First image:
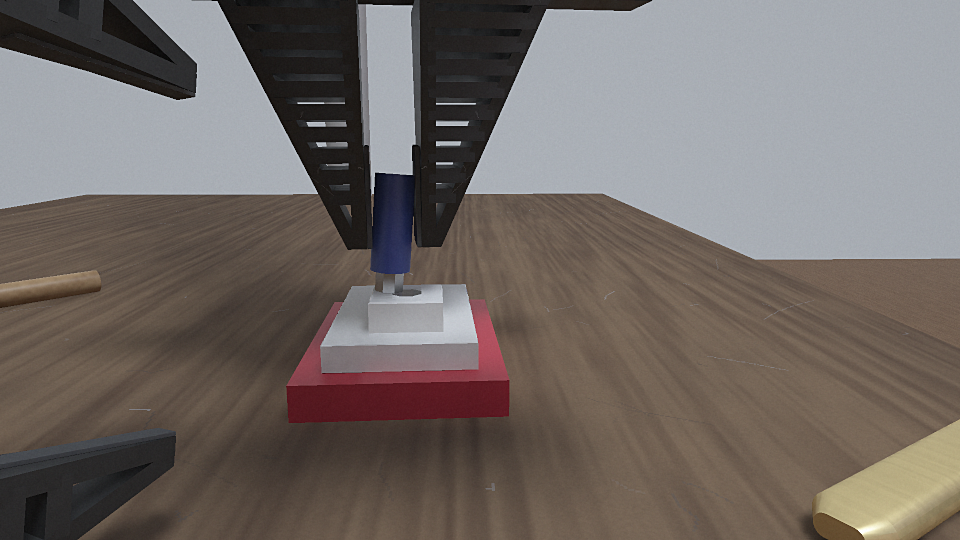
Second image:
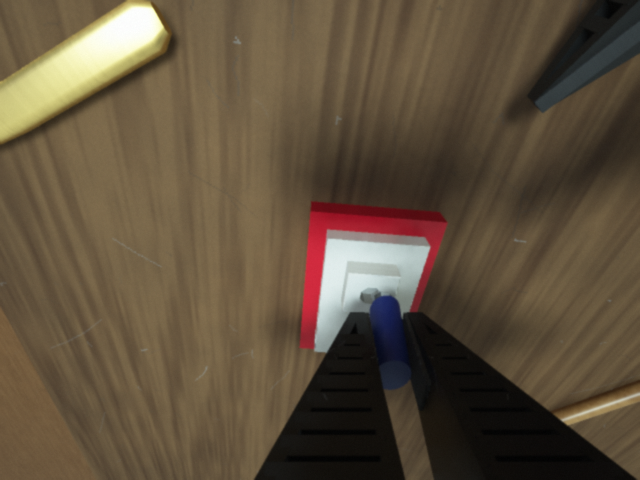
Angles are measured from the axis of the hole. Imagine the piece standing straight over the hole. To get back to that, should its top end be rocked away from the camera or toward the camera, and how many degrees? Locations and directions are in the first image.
Toward the camera, 3 degrees.
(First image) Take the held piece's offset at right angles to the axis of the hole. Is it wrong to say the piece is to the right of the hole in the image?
Yes
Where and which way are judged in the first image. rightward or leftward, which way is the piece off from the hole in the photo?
leftward
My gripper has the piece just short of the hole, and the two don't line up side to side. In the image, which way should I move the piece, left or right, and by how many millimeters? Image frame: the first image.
Right, 4 mm
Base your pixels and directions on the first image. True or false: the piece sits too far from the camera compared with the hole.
True
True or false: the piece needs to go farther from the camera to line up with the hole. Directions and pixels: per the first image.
False
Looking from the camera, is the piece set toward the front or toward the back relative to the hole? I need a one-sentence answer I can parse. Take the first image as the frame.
It is set toward the back.
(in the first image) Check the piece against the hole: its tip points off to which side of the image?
Left
